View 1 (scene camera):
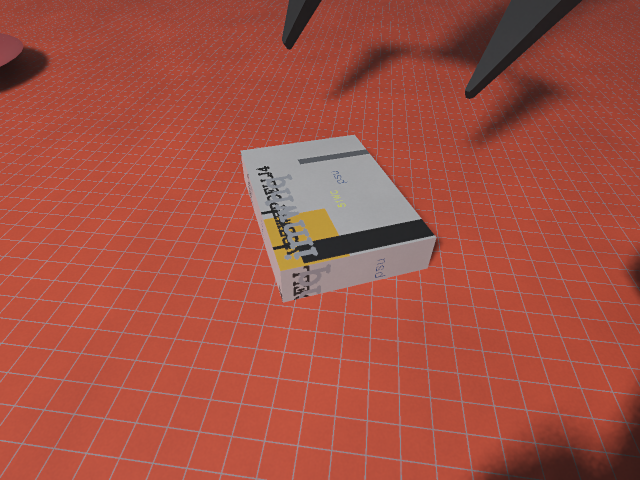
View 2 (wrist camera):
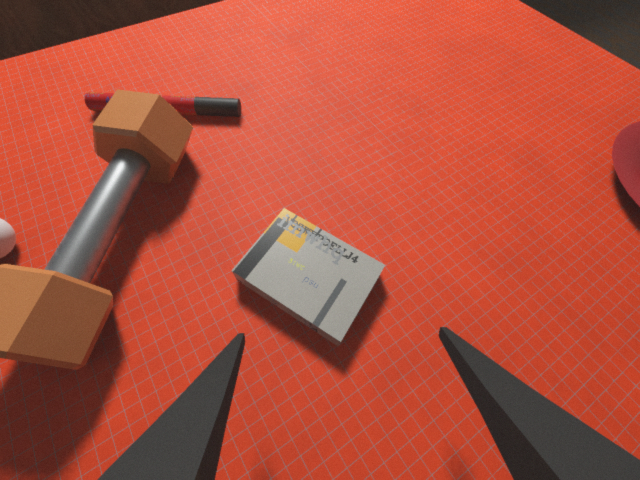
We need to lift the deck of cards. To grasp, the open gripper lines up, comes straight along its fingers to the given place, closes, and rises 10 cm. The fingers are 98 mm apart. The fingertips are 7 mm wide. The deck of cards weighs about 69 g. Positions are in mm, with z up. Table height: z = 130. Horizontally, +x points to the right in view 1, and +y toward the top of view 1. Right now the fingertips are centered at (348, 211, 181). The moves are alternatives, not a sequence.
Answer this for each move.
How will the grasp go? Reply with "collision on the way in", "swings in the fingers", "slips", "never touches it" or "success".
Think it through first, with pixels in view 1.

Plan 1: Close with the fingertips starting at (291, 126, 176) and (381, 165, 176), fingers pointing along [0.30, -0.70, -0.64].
Open fingertips: (206, 174) and (456, 123)
Their height above the table: 46 mm
Way in: clear.
Between the pads: nothing. They close 35 mm to the side of it.
Answer: never touches it

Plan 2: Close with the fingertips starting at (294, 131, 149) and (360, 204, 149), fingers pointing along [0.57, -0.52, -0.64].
Open fingertips: (230, 229) and (383, 138)
Their height above the table: 19 mm
Way in: clear.
The fingers overlap it by 1 mm from their tips.
They meet a corner or a slope.
That's too steep for friction to hold.
Answer: slips

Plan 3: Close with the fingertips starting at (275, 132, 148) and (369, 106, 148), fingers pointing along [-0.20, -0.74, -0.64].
Open fingertips: (181, 228) and (448, 282)
Their height above the table: 18 mm
Way in: clear.
The fingers overlap it by 2 mm from their tips.
They meet a corner or a slope.
That's too steep for friction to hold.
Answer: slips

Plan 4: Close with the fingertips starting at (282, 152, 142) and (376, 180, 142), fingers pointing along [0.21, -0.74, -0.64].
Open fingertips: (212, 207) and (421, 174)
Their height above the table: 12 mm
Way in: clear.
The fingers overlap it by 11 mm from their tips.
Width at the pads: 59 mm
Once gripped, the pads press on it head-on.
Weight: about 69 g
Center of mass: (325, 203)
The pads can hold that.
Answer: success

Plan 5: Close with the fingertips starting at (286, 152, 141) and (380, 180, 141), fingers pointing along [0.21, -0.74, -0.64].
Open fingertips: (222, 210) and (429, 177)
Their height above the table: 11 mm
Way in: clear.
The fingers overlap it by 13 mm from their tips.
Width at the pads: 59 mm
Once gripped, the pads press on it head-on.
Weight: about 69 g
Center of mass: (325, 203)
The pads can hold that.
Answer: success
